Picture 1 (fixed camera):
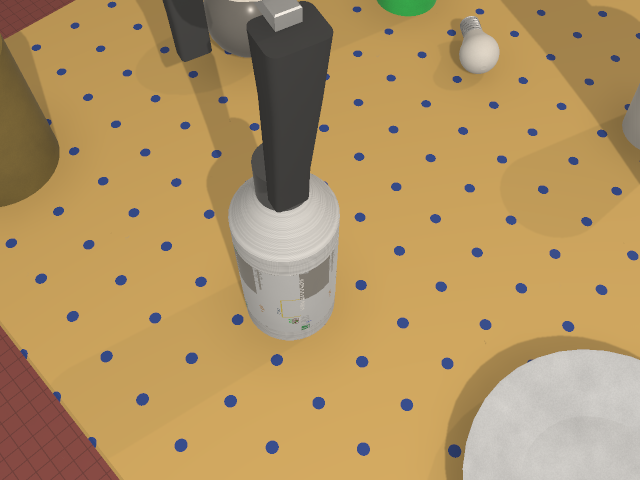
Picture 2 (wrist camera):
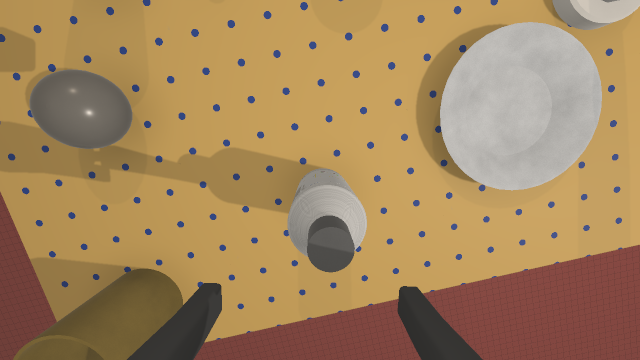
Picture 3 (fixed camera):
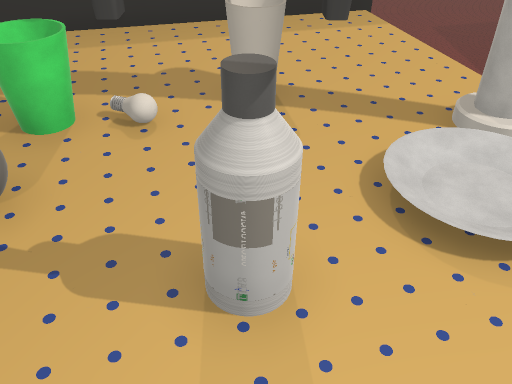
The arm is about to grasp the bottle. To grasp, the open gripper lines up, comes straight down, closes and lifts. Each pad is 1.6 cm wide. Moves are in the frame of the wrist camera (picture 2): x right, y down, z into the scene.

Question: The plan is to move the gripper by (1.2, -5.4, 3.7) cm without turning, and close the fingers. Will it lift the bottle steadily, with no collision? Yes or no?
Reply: No
